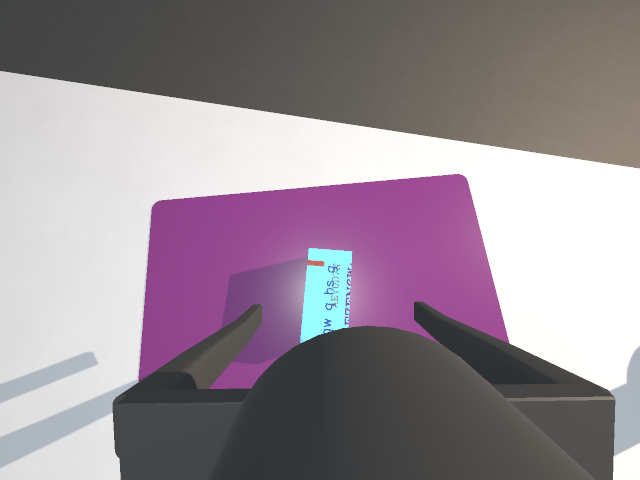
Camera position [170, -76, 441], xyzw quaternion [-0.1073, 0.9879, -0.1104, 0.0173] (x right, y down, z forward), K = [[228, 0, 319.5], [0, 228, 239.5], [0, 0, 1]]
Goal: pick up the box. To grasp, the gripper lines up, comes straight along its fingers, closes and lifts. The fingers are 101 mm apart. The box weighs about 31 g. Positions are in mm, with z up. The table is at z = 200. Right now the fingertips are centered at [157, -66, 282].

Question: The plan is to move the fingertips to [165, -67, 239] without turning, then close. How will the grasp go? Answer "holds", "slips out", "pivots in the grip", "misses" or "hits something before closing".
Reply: holds
